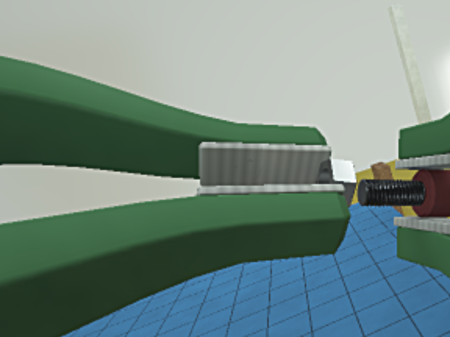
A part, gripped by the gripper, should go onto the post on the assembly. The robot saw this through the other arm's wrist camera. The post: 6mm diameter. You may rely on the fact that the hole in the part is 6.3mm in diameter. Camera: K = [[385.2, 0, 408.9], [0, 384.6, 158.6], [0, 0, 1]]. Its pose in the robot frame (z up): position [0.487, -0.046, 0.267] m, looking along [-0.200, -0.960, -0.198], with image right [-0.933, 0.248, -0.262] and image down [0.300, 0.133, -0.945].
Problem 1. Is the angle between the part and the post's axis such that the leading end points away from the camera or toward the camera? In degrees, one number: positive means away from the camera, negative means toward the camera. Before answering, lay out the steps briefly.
If it were straight, the part would be seen about 71° from end-on
It's seen about 67° from end-on
Its rear end leans 71 - 67 = 4° toward the camera, so its leading end points away from the camera
So: +4

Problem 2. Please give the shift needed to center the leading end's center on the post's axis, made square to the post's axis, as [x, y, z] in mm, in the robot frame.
[-0.2, 2.5, -1.1]

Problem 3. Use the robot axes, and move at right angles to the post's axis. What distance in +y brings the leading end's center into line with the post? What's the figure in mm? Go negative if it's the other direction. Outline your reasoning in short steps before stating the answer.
Move down in the image ≈ 1.4 mm, along [0.33, 0.20, -0.92]
Move away from the camera ≈ -2.3 mm, along [0.29, -0.95, -0.11]
y: 1.4 × 0.2 + -2.3 × -0.95 = 2.5 mm
So: +2.5

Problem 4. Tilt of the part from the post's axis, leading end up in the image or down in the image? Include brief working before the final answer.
Leading end at x=346, y=185
10 mm back along its center line: x=300, y=180
If it were straight, that would be at x=299, y=184
The difference has a component of 4.0 px up in the image
At about 4.99 px/mm, that's 4.0 / 4.99 = 0.8 mm
Its rear end leans asin(0.8 / 10) = 5° that way, so its leading end points down in the image
So: down

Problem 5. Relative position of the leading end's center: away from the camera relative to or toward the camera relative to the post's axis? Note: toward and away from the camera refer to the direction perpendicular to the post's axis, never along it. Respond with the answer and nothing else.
away

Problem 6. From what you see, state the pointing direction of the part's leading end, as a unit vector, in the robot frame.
[-0.85, -0.28, -0.45]

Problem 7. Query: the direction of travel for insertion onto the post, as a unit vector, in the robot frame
[-0.90, -0.23, -0.37]
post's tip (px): x=361, y=192
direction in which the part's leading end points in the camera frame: [0.84, 0.14, 0.53]
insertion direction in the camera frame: [0.88, 0.05, 0.48]
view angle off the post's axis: 68°
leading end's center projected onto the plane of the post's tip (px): x=358, y=185
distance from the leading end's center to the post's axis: 2.7 mm
